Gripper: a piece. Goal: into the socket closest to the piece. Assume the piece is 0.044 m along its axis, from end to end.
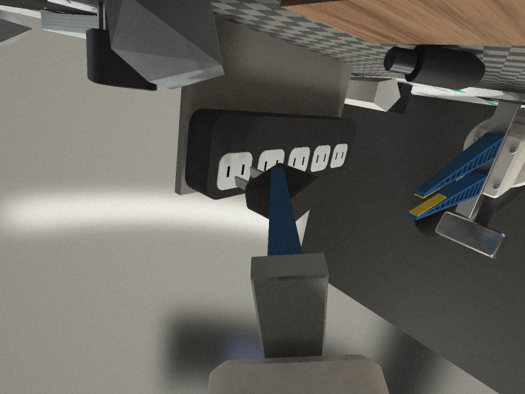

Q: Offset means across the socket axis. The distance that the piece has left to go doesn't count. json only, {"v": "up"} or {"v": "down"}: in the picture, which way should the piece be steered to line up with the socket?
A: {"v": "up"}
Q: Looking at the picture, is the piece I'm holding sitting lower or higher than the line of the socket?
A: lower
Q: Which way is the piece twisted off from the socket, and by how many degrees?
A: Counterclockwise, 20°
